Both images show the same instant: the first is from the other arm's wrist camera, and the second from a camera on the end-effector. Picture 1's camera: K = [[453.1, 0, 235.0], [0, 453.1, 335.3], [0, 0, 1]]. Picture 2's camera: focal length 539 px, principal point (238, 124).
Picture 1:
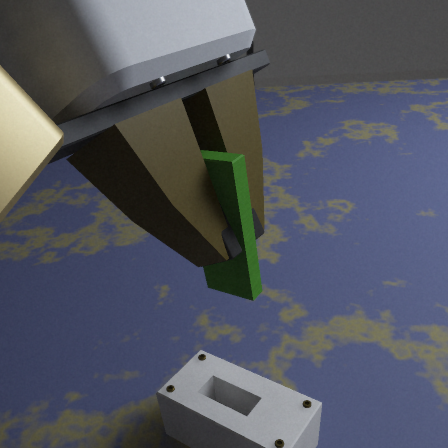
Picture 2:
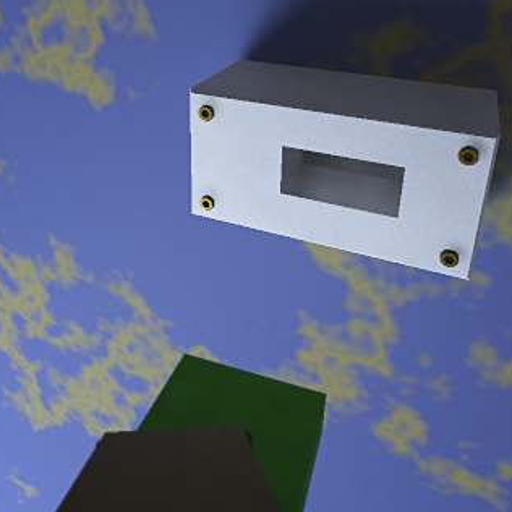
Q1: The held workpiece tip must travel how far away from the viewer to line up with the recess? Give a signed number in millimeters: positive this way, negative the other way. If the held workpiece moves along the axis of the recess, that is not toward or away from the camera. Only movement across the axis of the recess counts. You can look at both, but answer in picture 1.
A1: -8.5
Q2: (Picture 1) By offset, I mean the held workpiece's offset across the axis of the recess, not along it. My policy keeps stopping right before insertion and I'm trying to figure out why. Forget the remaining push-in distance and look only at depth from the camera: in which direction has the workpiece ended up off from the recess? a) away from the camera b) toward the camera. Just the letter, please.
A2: a
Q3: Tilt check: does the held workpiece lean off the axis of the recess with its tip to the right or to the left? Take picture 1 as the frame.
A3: Right
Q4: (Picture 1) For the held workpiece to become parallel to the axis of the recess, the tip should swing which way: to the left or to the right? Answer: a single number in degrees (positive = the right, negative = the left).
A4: -5
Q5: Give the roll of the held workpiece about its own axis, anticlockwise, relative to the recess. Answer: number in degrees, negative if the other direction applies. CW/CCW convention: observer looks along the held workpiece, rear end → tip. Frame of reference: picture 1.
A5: 0
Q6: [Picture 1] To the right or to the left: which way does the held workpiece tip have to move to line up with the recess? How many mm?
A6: 6.6 mm left
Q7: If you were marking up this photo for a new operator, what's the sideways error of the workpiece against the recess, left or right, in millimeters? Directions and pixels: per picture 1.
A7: Right, 6.6 mm
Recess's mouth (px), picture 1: (229, 394)
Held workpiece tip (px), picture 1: (234, 290)
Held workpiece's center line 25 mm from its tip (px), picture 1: (225, 239)
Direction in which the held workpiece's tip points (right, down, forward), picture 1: [0.15, 0.73, 0.66]
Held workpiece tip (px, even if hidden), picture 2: (252, 388)
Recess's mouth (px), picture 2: (338, 181)
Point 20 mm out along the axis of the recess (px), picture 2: (317, 220)
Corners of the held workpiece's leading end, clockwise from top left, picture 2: (188, 354), (323, 393), (319, 424), (188, 384)
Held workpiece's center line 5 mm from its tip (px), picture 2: (242, 411)
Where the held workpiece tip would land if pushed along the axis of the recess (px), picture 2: (335, 218)
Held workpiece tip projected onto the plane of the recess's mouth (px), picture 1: (241, 381)
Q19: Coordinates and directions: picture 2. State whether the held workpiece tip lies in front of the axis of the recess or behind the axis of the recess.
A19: Behind
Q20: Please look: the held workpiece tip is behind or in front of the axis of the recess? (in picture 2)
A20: Behind
